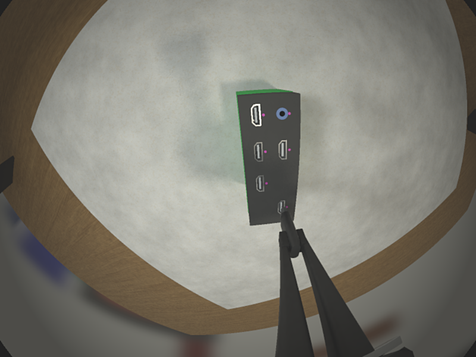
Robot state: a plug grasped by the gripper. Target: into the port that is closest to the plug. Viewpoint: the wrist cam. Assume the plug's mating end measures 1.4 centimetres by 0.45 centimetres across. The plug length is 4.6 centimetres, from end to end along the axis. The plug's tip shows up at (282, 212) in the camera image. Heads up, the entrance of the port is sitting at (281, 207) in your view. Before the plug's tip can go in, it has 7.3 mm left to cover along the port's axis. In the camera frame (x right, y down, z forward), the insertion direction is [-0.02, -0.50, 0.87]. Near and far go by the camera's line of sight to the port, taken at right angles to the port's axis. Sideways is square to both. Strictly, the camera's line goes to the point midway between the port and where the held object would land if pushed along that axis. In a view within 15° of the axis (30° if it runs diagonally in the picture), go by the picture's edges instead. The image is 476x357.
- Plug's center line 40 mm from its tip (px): (293, 246)
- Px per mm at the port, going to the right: 1.1
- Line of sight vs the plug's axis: 43°
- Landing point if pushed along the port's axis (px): (281, 207)
